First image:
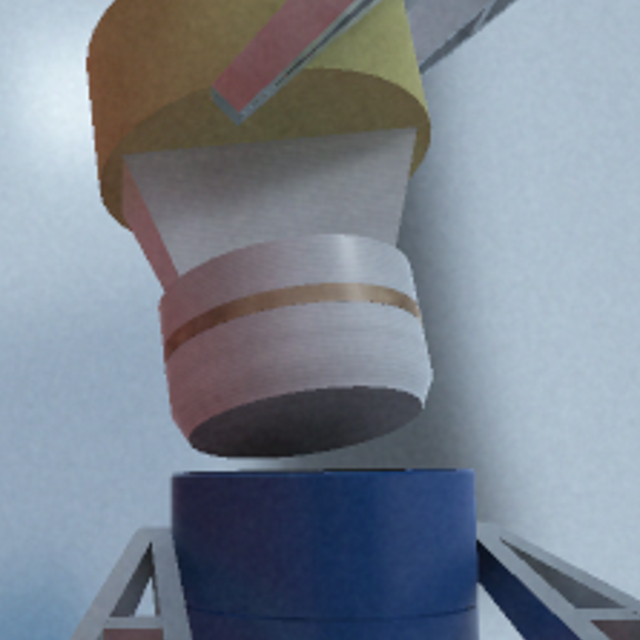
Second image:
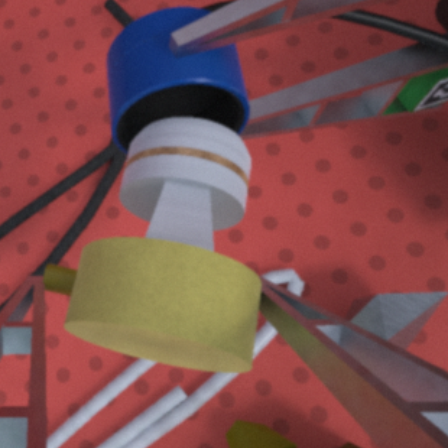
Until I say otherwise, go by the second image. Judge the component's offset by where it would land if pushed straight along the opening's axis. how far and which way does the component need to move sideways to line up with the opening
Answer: 2.0 mm left

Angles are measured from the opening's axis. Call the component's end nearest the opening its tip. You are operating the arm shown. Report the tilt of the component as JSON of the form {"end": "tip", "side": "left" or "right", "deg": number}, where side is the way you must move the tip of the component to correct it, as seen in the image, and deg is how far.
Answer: {"end": "tip", "side": "left", "deg": 16}

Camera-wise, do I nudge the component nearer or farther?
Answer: nearer

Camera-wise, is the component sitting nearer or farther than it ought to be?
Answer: farther
